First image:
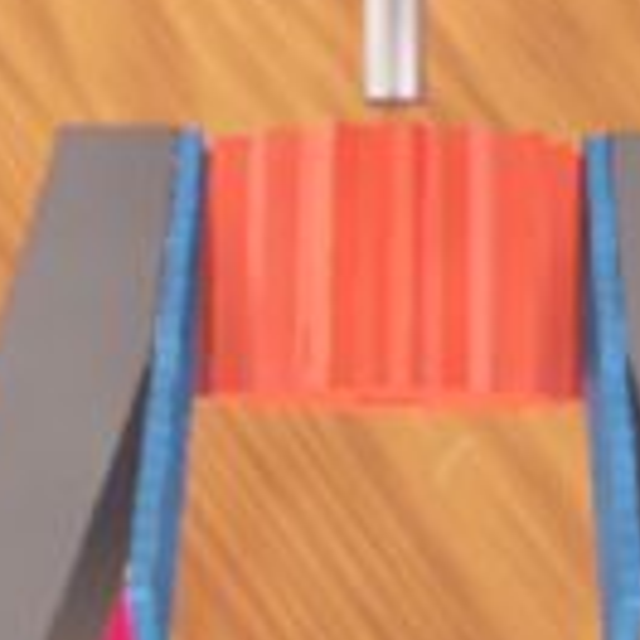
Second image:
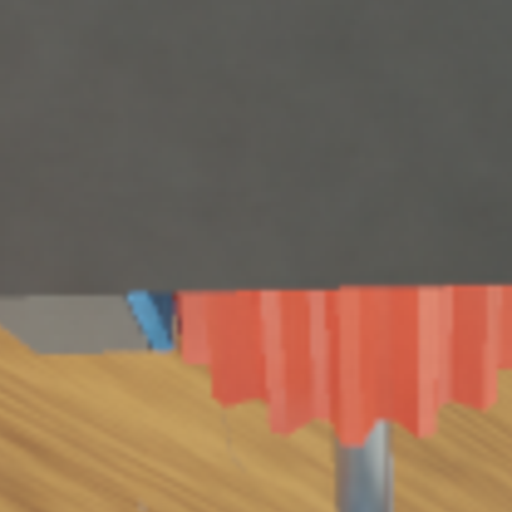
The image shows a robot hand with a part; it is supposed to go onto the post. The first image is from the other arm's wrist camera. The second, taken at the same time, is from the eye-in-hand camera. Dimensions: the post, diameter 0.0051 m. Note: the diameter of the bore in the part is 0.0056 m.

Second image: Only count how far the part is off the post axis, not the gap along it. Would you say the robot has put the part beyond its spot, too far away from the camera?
Yes
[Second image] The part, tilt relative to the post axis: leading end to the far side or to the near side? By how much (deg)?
0.3° to the near side
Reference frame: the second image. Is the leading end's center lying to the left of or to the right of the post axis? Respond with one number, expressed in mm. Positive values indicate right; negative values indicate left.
0.1
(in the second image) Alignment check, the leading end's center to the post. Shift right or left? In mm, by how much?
0.1 mm left
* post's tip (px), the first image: (394, 102)
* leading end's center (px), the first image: (393, 153)
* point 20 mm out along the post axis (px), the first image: (392, 361)
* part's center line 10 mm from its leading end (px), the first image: (391, 281)
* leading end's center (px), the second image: (358, 309)
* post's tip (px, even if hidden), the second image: (359, 356)
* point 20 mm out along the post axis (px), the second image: (352, 169)
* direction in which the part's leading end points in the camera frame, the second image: [0.02, 0.68, 0.74]
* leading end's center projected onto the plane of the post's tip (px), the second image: (359, 342)
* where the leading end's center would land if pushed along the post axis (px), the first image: (393, 106)
